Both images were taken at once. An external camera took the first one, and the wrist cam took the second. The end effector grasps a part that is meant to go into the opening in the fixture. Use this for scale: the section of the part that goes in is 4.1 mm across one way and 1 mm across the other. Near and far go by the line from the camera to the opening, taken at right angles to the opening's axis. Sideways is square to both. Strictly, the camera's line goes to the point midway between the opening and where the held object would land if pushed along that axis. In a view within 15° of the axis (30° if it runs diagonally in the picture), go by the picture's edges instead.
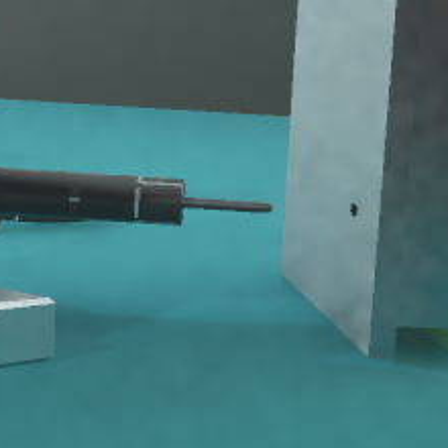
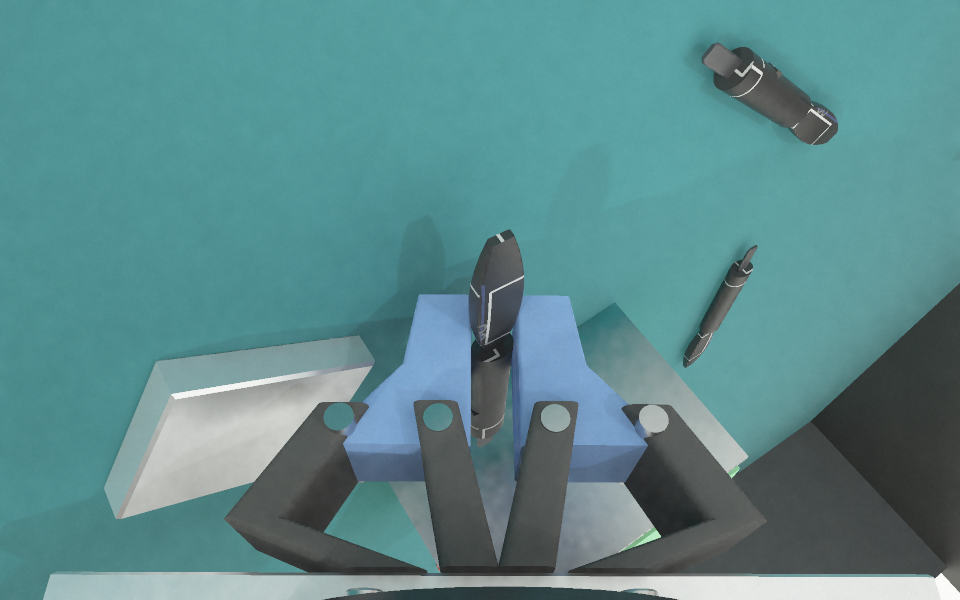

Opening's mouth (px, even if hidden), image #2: [462, 475]
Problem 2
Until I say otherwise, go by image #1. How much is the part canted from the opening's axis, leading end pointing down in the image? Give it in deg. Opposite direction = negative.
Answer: +0.9
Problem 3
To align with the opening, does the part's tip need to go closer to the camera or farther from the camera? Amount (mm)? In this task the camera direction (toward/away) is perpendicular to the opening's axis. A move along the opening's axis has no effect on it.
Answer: Closer, 8.4 mm
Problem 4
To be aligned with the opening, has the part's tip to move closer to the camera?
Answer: Yes
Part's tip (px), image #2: [484, 443]
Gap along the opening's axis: 9.2 mm
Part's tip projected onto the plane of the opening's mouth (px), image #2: [488, 453]
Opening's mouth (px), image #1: [354, 210]
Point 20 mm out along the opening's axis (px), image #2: [450, 455]
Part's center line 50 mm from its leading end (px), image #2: [492, 344]
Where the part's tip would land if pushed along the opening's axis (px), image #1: [342, 211]
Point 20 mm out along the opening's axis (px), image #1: [196, 202]
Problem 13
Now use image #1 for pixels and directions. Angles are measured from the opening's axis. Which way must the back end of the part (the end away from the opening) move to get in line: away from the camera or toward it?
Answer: Toward it
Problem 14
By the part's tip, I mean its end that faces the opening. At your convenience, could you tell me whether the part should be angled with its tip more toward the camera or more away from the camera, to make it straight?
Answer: Away
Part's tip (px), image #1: [272, 208]
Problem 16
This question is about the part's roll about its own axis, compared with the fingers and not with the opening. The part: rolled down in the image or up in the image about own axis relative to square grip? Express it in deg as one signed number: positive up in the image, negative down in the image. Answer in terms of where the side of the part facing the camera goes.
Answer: +30.6
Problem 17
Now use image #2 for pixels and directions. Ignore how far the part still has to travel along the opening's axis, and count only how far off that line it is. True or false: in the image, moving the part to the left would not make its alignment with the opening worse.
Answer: True
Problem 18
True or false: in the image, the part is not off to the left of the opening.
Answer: True
